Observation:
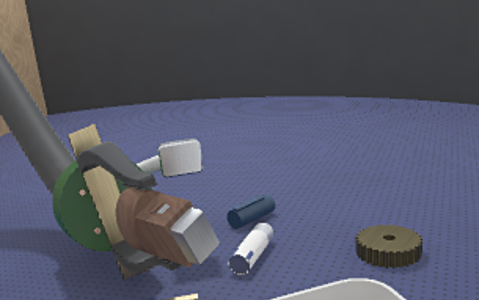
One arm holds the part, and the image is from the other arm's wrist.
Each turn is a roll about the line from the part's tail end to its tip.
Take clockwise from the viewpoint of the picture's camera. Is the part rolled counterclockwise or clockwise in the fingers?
counterclockwise
